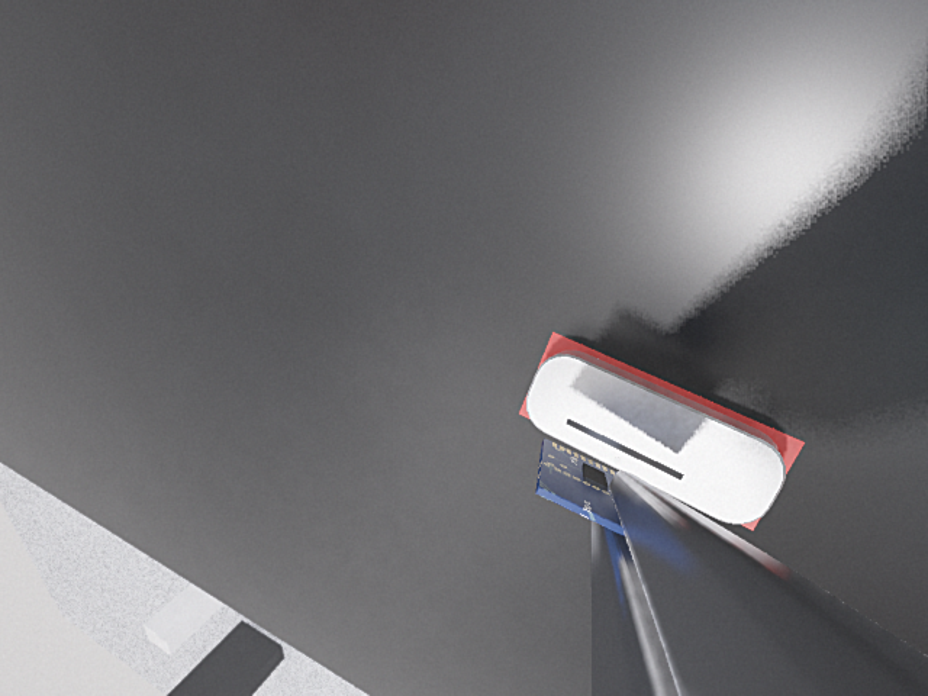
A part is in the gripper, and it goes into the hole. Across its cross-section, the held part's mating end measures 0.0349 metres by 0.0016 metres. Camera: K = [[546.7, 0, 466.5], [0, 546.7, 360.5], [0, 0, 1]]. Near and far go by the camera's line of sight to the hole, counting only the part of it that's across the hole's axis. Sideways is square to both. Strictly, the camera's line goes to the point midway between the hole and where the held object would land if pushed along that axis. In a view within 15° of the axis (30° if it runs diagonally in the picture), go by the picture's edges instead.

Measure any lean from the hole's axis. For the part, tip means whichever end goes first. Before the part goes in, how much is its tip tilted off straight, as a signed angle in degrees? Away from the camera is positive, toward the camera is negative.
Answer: +6.7°

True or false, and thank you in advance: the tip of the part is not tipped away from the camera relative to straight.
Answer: False

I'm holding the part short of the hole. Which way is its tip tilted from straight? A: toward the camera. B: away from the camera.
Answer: B

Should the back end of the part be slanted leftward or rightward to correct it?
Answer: It should be slanted leftward.

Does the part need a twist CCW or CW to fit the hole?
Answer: It needs a 1.7° twist CCW.

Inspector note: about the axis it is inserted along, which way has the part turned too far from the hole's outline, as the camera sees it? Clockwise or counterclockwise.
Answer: clockwise

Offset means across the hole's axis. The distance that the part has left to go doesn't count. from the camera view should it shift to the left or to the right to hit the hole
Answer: to the right

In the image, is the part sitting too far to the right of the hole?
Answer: No

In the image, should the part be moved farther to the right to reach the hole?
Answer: Yes

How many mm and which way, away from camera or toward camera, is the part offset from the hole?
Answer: 1.3 mm away from the camera.

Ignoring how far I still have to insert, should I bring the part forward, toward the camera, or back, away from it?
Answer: I should bring it forward.
